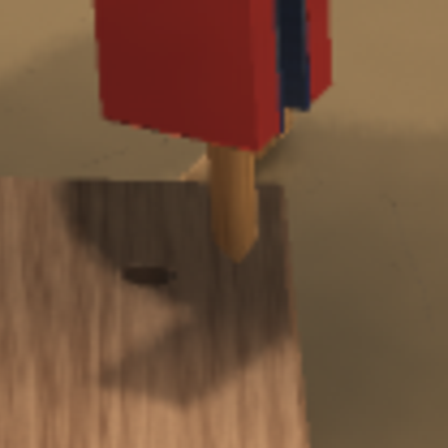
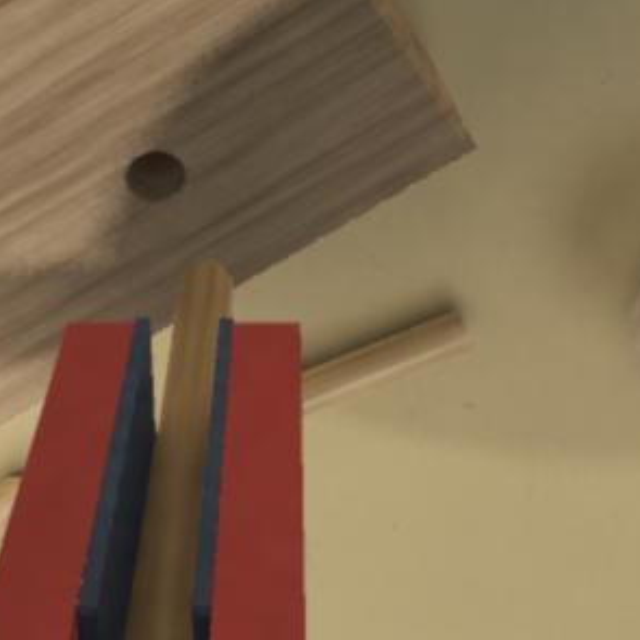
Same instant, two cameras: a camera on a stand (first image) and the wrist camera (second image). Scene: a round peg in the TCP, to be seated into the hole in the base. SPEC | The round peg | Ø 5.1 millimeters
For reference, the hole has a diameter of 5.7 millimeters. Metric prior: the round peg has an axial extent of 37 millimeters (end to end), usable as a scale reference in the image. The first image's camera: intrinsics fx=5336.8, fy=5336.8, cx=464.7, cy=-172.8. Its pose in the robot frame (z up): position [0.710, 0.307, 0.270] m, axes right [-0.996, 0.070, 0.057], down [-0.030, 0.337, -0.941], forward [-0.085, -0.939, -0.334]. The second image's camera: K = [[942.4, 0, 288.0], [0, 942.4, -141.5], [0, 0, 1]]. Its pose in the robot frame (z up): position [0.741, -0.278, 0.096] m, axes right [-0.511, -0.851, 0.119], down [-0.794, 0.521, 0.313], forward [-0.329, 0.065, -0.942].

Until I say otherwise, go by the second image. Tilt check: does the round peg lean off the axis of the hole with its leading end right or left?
Right
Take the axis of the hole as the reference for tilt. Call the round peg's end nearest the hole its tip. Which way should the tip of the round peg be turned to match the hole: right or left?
Left
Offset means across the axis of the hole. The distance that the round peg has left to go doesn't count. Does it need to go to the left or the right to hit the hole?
left
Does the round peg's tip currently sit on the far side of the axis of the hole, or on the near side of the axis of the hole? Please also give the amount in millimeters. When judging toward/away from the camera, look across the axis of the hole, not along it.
8.6 mm to the far side
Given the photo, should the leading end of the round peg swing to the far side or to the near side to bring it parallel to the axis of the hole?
Near side
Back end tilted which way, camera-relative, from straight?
Toward the camera.
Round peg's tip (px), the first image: (236, 259)
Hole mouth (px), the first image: (147, 274)
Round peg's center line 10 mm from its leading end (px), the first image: (232, 181)
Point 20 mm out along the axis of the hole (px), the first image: (154, 111)
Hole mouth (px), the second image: (156, 177)
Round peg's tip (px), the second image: (209, 264)
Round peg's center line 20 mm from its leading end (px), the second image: (188, 443)
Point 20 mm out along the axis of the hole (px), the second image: (152, 343)
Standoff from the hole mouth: 2.3 mm
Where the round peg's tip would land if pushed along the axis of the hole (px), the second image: (208, 247)
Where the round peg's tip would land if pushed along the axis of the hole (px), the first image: (235, 278)
